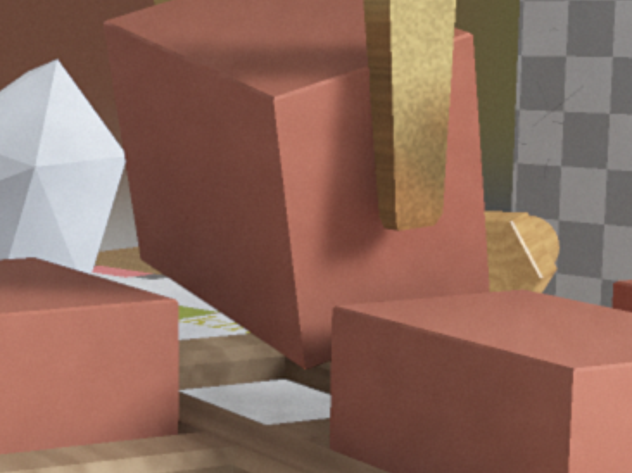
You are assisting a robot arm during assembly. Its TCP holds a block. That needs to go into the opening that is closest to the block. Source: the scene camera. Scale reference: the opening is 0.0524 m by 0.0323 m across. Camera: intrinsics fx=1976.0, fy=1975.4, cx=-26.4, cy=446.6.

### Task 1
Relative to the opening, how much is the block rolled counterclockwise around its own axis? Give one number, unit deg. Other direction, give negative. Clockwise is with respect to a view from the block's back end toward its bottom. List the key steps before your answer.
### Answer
Across its bottom, its midline runs from (217, 312) to (391, 249)
Matched to the opening, that would run from (217, 312) to (391, 249)
So it's rolled about 0°
Answer: 0
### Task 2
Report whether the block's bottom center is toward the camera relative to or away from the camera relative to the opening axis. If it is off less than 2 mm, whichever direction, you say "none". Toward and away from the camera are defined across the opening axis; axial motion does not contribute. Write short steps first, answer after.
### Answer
Bottom at (305, 280), opening at (279, 379)
Gap along the axis ≈ 16.6 mm
Pushed straight in, it lands at (303, 387)
Its miss has a component of 8.4 px toward the camera
Scale that way ≈ 1.26 px/mm
Offset = 8.4 / 1.26 = 6.7 mm
Answer: Toward
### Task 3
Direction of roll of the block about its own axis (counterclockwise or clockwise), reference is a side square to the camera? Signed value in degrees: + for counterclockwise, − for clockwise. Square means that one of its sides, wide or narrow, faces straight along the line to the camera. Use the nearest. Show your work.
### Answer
Across its bottom, its midline runs from (217, 312) to (391, 249)
Square to the camera, that would run from (204, 293) to (408, 268)
So it's rolled about 28° counterclockwise
Answer: 28
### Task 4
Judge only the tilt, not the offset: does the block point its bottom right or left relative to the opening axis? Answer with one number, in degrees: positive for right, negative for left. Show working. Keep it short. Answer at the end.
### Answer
Bottom at (305, 280)
30 mm back along its center line: (284, 94)
If it were straight, that would be at (308, 80)
The difference has a component of 24.5 px left
At about 6.89 px/mm, that's 24.5 / 6.89 = 3.6 mm
Its back end leans asin(3.6 / 30) = 7° that way, so its bottom points right
Answer: 7
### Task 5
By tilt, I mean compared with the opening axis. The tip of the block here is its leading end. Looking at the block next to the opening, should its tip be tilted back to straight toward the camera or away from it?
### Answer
Its tip should be tilted back toward the camera.
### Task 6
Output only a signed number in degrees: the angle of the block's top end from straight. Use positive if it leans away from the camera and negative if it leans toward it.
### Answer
-17
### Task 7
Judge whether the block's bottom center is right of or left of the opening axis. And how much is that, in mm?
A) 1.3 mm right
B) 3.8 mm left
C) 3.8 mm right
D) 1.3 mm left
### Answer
C
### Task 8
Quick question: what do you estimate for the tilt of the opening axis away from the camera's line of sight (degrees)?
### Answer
79 deg
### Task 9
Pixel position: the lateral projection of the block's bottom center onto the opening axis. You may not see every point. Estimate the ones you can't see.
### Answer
(280, 274)
